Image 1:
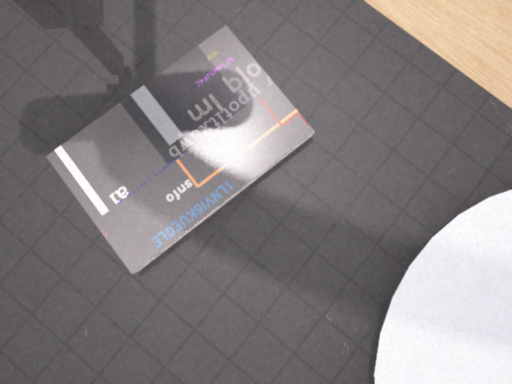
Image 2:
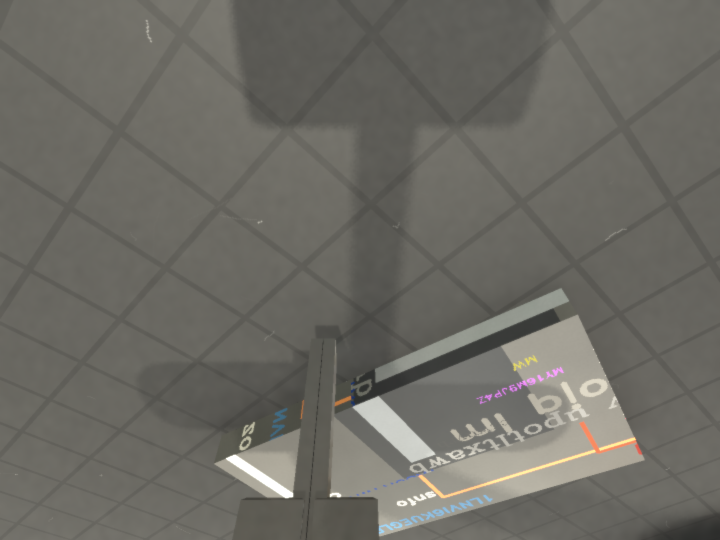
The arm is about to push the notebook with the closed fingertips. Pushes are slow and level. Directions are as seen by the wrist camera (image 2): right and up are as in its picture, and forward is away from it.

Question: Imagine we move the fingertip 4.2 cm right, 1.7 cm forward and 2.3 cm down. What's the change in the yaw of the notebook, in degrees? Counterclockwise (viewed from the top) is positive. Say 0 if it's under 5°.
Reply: -17

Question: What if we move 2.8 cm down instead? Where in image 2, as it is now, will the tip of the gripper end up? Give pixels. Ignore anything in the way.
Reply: (324, 436)

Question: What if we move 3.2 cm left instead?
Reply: (225, 349)

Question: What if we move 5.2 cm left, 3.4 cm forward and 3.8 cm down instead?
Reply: (200, 428)
